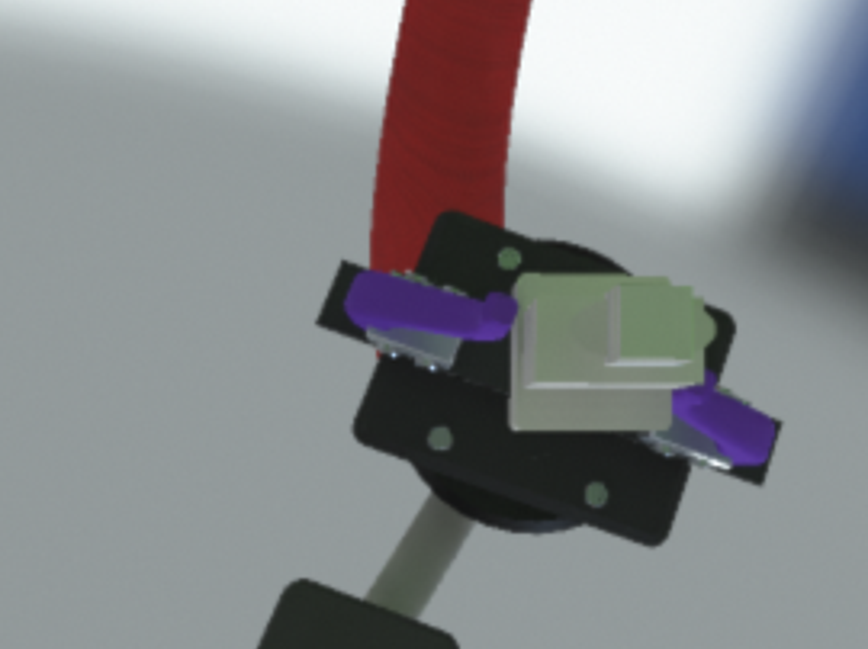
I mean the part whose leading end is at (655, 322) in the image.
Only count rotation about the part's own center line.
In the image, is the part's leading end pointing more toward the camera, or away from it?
toward
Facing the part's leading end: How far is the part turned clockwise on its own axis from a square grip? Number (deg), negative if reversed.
-19
